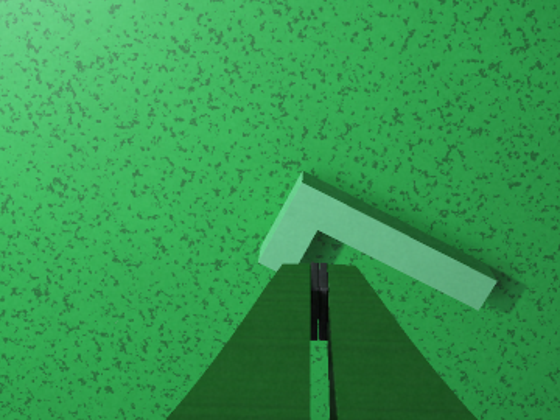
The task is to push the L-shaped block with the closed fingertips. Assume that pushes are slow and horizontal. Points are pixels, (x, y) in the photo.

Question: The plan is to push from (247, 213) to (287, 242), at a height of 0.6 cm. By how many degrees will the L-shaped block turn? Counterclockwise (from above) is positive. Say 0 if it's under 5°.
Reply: 12
